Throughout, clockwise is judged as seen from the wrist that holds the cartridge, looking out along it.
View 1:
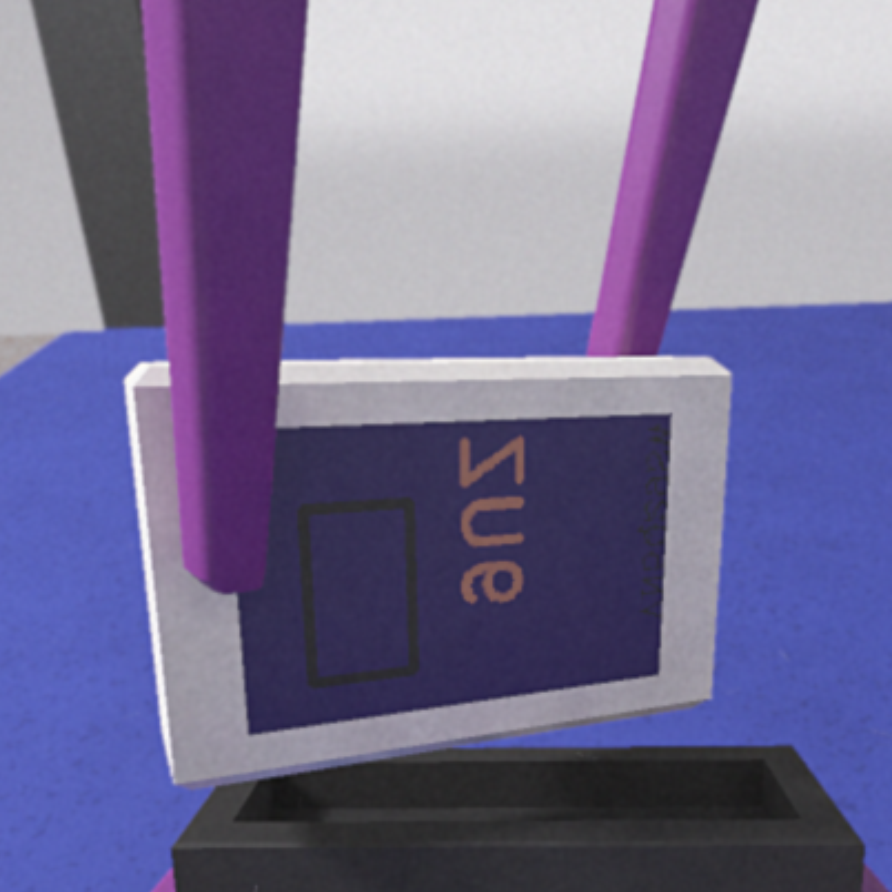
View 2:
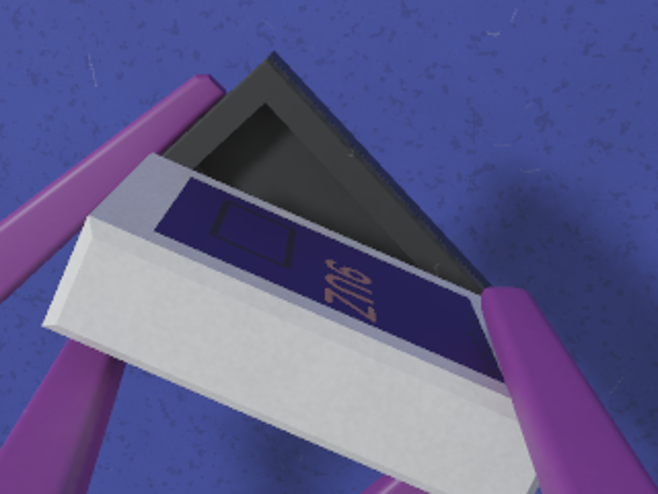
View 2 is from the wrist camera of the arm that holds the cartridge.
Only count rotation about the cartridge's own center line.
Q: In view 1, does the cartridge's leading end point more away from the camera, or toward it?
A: away
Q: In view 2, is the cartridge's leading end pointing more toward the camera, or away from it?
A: away
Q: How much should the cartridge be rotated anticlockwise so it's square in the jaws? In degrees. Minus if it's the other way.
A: 25
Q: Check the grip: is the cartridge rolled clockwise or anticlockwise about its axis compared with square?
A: clockwise
